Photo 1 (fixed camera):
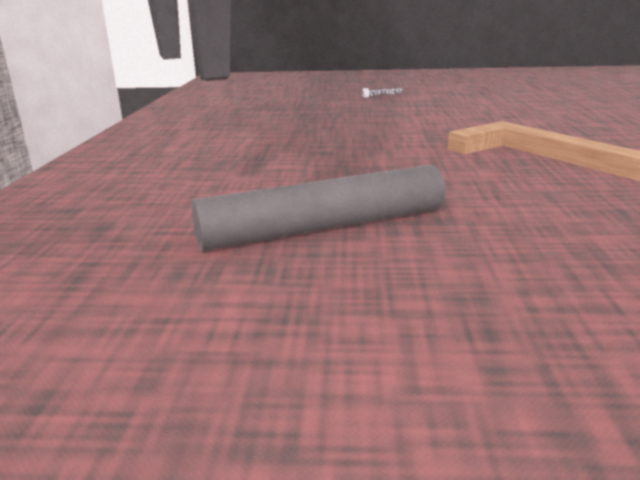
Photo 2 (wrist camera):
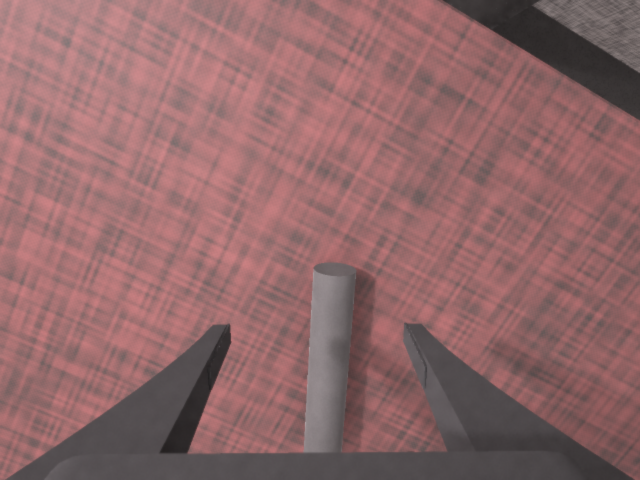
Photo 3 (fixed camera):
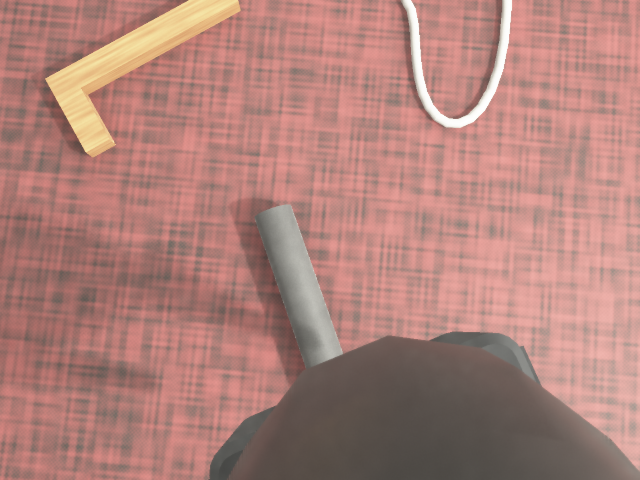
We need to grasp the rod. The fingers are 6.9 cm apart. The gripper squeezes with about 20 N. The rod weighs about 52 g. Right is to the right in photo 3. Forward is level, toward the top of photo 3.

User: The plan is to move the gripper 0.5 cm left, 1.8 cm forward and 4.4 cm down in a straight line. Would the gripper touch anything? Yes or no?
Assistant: No
